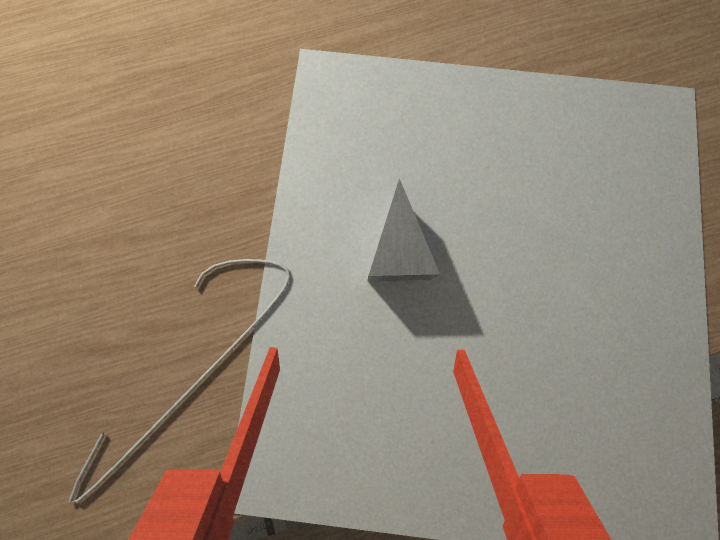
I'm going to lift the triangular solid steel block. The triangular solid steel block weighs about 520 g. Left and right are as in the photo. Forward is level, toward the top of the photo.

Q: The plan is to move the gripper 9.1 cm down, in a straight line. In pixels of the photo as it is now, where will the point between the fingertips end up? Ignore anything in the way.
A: (364, 344)

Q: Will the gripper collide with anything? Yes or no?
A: No

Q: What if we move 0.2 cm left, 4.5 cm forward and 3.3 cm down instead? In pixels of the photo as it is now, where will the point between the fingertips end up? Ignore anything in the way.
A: (361, 264)

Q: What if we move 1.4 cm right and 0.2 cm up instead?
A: (401, 359)

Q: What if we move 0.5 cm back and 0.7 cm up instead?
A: (367, 375)

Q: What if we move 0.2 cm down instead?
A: (366, 357)

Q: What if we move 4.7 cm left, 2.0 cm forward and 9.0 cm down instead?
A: (295, 314)

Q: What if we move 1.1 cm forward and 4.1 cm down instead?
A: (365, 329)

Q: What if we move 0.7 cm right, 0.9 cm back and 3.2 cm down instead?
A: (378, 369)

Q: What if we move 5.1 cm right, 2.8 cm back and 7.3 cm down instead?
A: (448, 393)
